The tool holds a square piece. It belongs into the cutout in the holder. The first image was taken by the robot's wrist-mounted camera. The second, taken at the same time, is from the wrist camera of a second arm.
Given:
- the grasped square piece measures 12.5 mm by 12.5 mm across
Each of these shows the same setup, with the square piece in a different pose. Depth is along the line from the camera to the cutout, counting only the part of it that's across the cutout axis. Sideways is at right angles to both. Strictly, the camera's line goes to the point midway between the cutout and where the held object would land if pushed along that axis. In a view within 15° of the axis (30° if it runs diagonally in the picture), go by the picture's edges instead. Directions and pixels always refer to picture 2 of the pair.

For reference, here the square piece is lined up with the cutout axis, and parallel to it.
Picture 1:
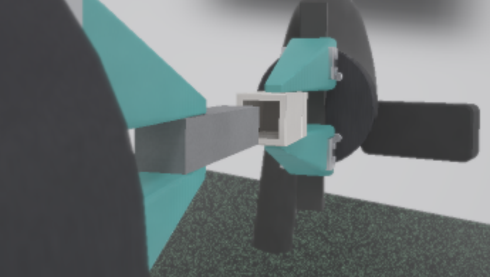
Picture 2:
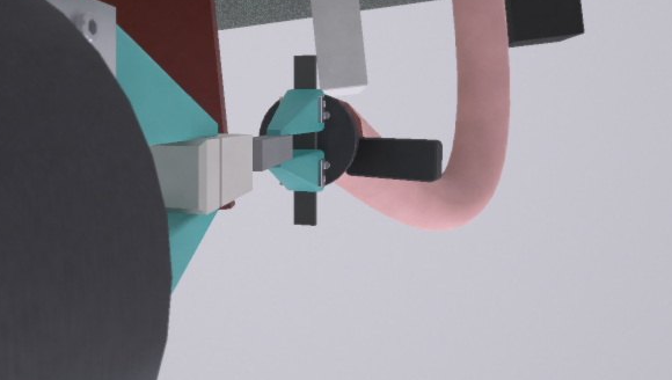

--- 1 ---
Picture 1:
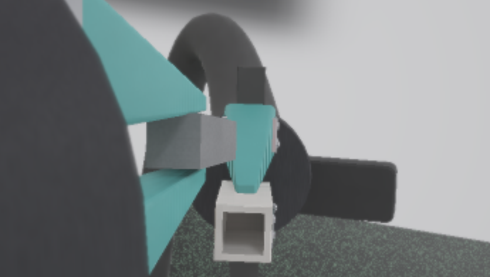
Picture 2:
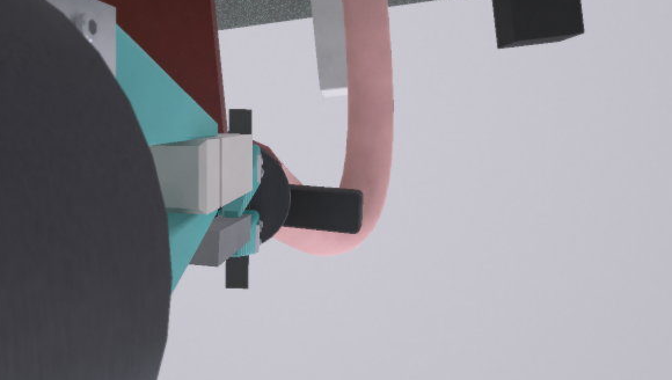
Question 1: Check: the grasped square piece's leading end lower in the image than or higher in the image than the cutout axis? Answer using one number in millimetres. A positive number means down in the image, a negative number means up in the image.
23.3

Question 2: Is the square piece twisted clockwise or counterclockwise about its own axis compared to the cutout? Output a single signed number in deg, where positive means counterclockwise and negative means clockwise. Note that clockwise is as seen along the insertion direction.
1

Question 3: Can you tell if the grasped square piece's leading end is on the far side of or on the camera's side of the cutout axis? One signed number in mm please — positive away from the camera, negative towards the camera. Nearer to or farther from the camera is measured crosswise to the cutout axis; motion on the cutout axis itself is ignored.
23.1

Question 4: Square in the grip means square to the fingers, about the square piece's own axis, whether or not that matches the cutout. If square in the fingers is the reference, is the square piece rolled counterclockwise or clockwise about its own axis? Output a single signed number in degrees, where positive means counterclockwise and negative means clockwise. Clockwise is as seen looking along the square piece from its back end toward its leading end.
0
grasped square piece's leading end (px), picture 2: [201, 247]

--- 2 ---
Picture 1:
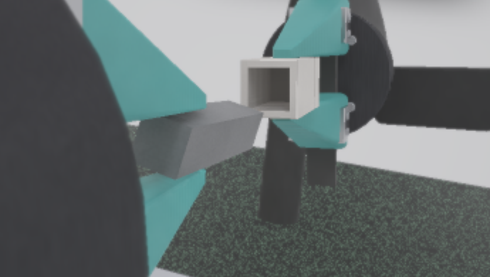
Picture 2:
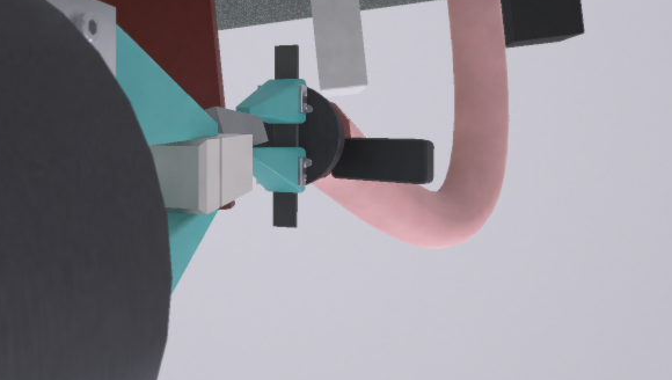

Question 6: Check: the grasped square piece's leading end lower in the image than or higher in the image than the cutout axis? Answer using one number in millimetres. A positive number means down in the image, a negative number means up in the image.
-13.0

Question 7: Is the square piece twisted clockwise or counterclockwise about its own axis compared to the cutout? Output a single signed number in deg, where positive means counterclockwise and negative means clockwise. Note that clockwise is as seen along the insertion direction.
-17

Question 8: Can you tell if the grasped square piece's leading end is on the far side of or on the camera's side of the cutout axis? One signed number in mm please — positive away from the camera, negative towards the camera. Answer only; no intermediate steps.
6.9

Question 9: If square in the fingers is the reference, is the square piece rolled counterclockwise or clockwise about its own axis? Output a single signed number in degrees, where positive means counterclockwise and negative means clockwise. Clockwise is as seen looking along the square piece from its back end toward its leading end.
-17
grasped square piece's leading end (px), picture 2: [204, 127]

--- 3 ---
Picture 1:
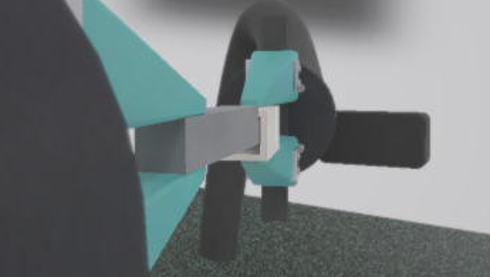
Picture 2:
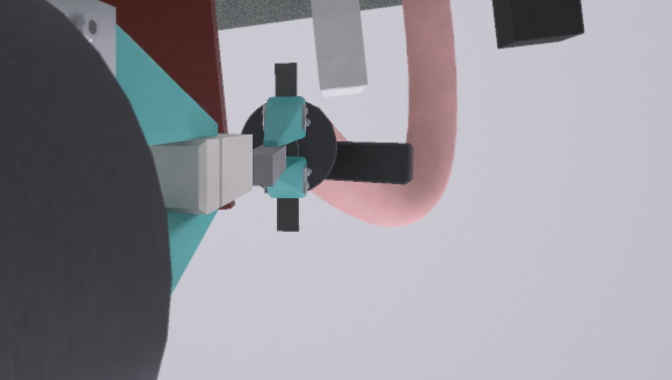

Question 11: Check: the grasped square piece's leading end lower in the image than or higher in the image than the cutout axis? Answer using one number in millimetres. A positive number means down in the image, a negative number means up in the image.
6.9

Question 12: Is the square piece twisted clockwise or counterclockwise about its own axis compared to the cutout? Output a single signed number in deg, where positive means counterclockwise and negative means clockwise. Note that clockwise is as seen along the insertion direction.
1

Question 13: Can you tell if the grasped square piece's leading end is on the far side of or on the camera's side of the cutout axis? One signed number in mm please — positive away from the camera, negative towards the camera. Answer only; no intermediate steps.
-1.9

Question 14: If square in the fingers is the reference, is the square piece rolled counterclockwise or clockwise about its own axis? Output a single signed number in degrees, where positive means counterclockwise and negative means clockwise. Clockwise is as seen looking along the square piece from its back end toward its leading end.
1
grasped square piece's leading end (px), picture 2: [257, 170]
